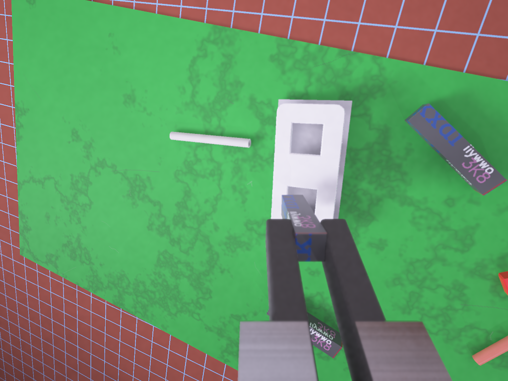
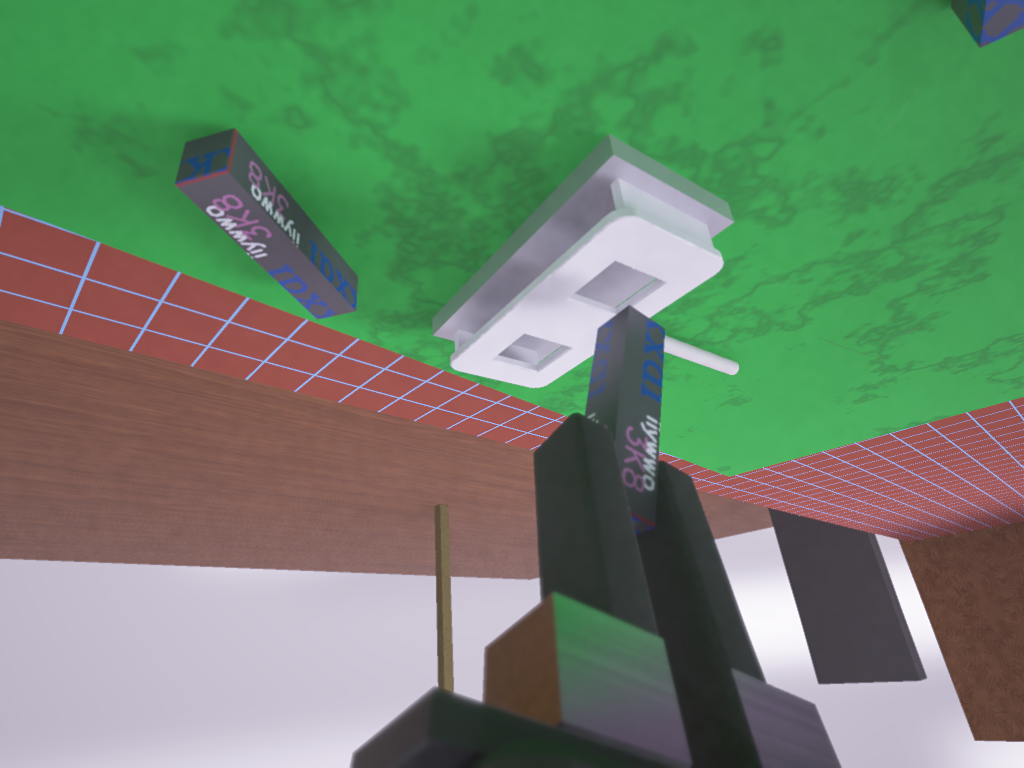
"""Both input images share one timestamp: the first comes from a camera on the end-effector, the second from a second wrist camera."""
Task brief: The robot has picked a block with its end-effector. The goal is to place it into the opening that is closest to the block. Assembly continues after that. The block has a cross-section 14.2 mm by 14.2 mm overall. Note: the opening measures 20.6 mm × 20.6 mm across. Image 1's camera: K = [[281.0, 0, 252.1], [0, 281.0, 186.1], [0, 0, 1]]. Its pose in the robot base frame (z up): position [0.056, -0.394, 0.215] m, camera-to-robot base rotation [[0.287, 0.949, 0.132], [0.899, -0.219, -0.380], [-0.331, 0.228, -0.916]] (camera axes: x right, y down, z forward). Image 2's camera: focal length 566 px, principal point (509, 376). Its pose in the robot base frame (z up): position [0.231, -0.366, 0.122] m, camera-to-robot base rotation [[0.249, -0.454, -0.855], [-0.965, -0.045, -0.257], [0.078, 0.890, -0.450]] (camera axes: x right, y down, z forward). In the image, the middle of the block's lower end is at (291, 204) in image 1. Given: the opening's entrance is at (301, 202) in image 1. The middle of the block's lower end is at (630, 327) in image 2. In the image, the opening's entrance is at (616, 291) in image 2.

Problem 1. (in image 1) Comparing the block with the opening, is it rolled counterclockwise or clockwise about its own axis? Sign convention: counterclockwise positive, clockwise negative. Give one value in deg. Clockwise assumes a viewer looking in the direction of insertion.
2.0

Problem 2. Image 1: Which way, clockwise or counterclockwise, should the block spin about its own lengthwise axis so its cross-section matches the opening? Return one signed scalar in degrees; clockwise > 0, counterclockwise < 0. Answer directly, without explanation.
2.0
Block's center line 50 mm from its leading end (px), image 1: (305, 235)
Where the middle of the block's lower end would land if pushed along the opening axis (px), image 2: (624, 296)

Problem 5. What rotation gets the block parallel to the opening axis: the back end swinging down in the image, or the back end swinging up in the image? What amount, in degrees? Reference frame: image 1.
Up, 0.4°
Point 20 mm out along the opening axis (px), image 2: (627, 347)
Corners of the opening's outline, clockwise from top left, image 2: (569, 299), (615, 262), (664, 282), (617, 316)

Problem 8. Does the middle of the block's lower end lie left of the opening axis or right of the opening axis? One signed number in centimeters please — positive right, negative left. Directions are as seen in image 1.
-0.44

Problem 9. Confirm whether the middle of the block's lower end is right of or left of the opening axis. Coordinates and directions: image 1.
Left
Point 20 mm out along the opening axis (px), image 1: (295, 210)
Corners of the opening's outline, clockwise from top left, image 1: (287, 186), (317, 189), (314, 217), (286, 213)
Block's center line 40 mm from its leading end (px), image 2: (619, 438)
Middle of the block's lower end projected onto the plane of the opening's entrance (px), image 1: (295, 200)
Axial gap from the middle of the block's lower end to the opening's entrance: 1.14 cm
